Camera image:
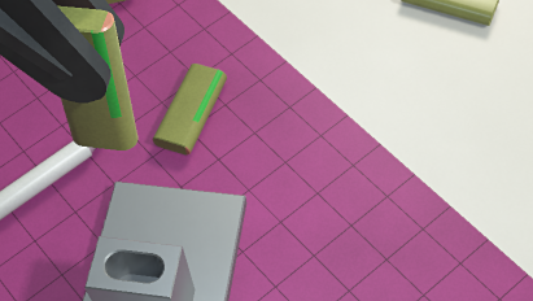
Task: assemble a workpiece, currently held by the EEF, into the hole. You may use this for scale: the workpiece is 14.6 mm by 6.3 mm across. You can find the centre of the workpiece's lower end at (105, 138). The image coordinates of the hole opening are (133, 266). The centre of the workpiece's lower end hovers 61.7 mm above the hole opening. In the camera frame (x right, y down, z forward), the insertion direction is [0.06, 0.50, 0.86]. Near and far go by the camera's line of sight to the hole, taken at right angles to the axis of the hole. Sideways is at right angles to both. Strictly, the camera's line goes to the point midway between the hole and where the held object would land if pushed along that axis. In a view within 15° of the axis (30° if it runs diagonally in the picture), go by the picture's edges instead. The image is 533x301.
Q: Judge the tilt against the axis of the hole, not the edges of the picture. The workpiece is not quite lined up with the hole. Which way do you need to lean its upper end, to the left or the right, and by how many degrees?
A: To the left, 4°
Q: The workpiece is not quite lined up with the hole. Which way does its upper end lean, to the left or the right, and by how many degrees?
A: To the right, 4°
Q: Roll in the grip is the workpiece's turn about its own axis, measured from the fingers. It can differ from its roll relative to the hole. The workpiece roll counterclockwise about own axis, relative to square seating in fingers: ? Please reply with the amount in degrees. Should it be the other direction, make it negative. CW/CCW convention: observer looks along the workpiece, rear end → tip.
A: 0
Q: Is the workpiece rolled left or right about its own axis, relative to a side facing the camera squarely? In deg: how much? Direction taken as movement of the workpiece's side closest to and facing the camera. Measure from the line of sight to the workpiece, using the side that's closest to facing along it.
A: left, 26 degrees
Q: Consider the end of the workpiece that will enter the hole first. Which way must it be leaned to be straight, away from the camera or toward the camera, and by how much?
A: Away from the camera, 6°
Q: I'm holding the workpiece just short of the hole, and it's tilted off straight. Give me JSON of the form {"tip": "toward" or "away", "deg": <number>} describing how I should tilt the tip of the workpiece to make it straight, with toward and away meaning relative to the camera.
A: {"tip": "away", "deg": 6}
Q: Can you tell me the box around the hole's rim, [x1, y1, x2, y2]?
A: [104, 251, 163, 281]
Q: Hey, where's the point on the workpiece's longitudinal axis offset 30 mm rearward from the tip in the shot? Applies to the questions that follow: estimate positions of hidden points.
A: (80, 36)
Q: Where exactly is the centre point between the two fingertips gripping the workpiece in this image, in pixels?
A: (103, 72)
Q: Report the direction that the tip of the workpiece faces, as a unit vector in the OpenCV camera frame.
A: [0.03, 0.61, 0.79]
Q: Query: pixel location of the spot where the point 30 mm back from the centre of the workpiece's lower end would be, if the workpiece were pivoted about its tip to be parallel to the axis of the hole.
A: (72, 51)
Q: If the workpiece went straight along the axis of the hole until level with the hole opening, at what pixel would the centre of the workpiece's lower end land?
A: (150, 260)
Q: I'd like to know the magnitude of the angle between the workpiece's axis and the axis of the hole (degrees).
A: 7 degrees
